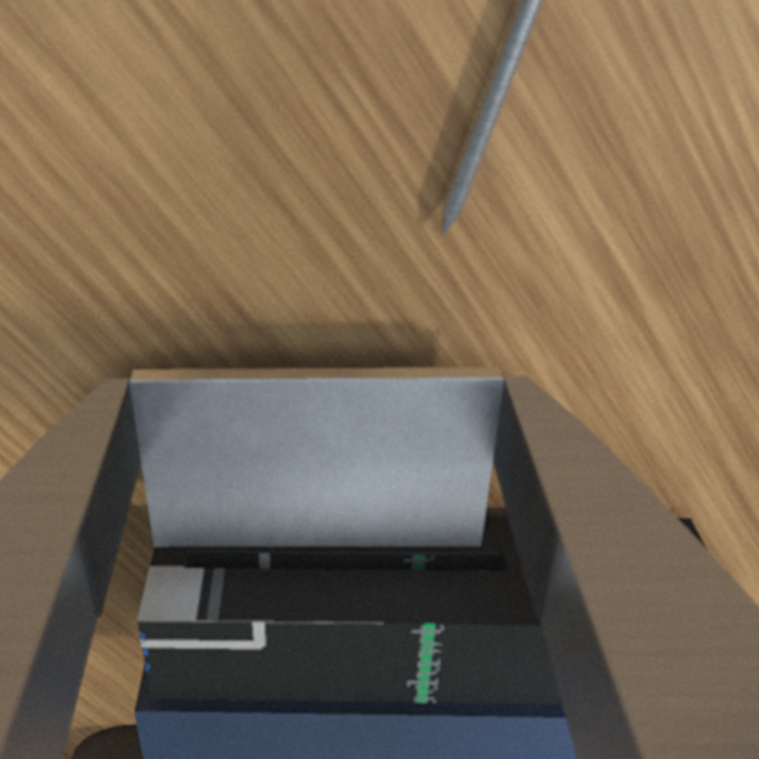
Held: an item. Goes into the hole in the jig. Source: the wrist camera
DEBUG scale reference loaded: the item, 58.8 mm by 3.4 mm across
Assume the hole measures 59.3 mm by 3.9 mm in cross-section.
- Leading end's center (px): [316, 540]
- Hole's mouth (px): [345, 560]
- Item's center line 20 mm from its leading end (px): [316, 454]
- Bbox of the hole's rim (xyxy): [186, 551, 507, 569]
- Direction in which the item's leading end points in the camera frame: [0.02, 0.84, 0.54]
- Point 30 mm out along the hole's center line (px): [348, 433]
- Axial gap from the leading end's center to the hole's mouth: 6 mm
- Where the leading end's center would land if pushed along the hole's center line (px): [316, 565]
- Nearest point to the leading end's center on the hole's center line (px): [346, 535]

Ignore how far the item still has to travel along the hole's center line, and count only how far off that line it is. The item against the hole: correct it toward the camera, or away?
away

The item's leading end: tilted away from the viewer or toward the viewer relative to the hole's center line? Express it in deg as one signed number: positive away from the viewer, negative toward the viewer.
0

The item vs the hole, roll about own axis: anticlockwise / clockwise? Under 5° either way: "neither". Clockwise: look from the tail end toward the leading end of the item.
neither

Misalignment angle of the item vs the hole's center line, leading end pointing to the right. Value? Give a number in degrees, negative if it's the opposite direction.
0
